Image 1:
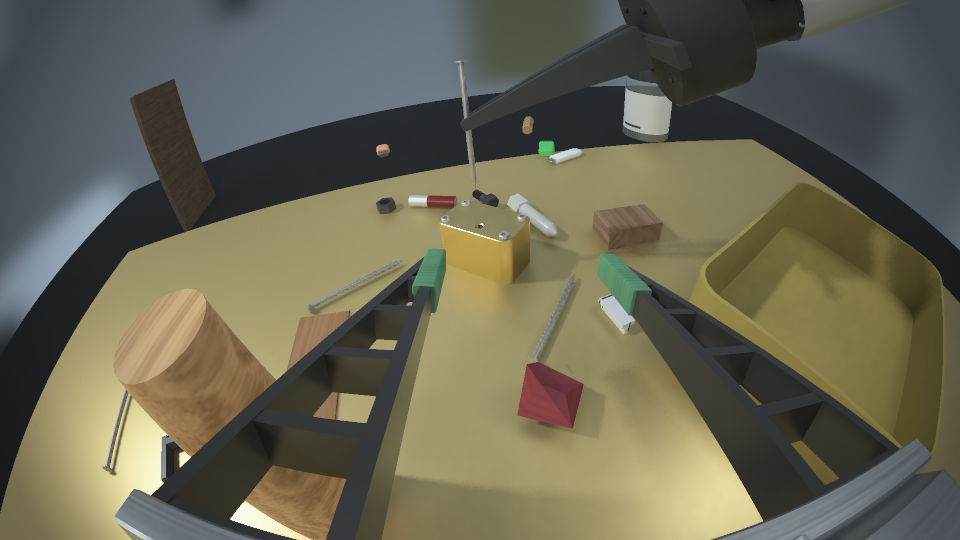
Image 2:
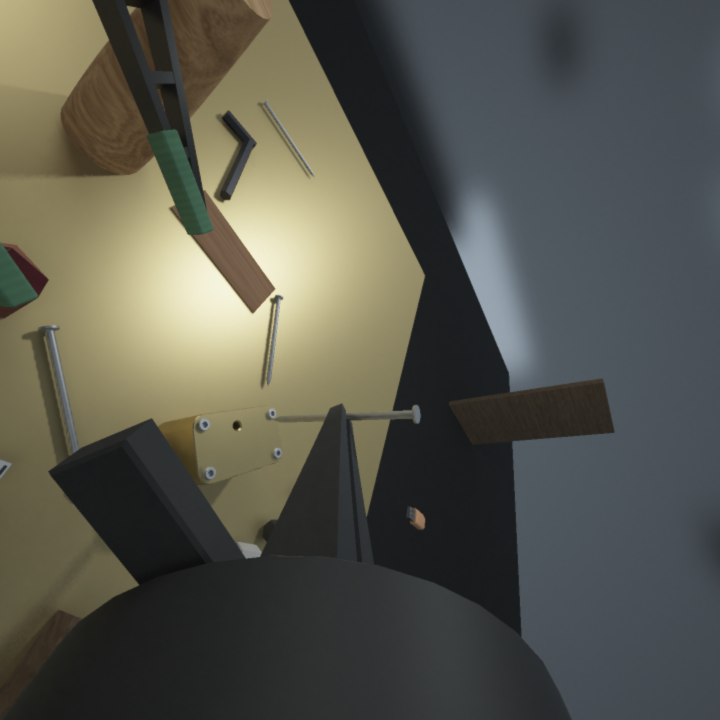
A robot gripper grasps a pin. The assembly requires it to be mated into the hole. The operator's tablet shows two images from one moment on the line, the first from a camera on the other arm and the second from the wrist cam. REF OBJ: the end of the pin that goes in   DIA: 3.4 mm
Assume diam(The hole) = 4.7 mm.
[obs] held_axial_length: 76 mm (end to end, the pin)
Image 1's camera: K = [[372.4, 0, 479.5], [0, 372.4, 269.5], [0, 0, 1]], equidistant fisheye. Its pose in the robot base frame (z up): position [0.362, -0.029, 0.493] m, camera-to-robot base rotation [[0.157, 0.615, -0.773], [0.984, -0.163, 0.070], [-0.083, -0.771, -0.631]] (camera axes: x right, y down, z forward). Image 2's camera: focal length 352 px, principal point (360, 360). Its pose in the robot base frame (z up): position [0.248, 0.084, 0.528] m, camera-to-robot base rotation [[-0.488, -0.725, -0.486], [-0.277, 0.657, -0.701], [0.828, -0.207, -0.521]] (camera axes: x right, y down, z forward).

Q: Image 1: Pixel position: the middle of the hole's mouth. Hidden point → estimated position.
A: (479, 225)
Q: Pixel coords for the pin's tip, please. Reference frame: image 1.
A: (474, 188)
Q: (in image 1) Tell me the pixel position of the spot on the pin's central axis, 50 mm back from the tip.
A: (465, 106)
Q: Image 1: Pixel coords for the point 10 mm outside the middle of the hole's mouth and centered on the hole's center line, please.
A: (478, 212)
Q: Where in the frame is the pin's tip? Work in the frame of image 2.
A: (272, 419)
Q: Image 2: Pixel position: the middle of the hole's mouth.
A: (237, 425)
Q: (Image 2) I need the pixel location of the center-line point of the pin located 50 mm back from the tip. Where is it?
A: (360, 416)
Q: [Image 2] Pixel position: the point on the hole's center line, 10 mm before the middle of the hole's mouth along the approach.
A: (249, 423)
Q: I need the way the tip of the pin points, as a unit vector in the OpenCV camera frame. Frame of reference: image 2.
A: [-0.88, 0.11, 0.46]
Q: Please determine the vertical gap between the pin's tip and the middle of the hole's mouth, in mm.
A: 26.9 mm
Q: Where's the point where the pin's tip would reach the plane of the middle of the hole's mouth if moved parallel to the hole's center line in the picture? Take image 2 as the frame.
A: (238, 425)
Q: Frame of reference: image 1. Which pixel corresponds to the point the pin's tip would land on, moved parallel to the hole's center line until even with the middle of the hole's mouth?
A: (478, 225)
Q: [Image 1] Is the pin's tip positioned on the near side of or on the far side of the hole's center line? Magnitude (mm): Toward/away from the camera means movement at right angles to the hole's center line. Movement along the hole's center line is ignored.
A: far side, 0.4 mm
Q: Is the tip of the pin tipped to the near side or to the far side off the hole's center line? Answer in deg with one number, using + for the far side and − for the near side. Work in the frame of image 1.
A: -8
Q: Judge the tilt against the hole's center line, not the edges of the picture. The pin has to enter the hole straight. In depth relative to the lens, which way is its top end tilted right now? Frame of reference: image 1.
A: Away from the lens
